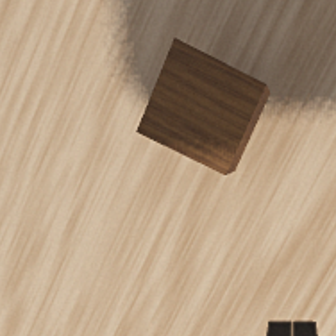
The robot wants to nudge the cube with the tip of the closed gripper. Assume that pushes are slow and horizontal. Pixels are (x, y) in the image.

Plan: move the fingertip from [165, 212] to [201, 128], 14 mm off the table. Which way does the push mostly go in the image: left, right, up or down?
up

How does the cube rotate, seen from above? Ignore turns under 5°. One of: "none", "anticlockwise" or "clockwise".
none
